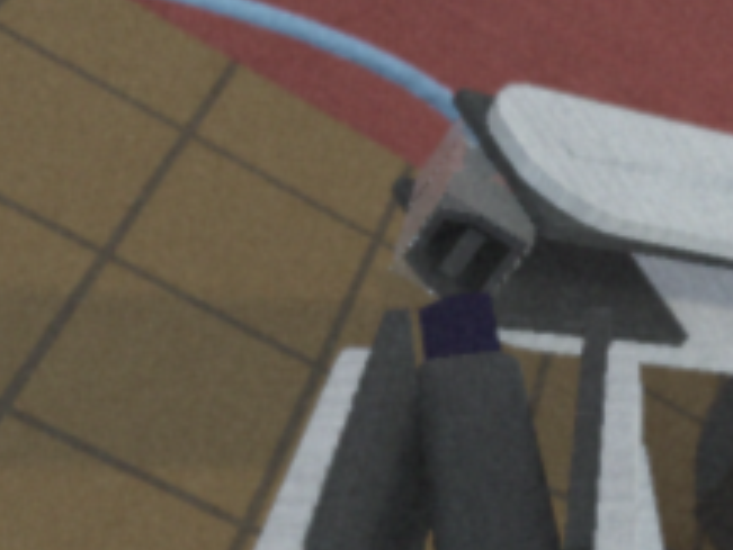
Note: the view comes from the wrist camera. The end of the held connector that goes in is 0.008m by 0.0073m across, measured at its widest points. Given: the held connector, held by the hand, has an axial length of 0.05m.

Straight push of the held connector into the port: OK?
Not yet. Swing the held connector's rear end 12° left, pivoting on its leading end. Turn it 36° clockwise, as seen from its rear end. Move the held connector 1 mm left and 1 mm to the near side. Then push it straight in.

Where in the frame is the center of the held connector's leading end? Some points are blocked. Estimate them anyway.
(456, 326)

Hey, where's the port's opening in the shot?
(461, 257)

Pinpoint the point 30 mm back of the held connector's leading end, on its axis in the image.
(490, 517)

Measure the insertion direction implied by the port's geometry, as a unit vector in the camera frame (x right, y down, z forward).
[-0.02, -0.57, 0.82]

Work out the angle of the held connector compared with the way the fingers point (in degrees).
14°

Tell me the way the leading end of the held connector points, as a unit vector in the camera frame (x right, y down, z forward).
[-0.22, -0.60, 0.77]

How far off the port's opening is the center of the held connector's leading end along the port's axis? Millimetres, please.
13 mm

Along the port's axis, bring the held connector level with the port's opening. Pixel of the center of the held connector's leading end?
(468, 266)

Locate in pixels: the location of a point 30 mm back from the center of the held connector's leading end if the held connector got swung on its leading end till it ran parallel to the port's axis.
(419, 507)
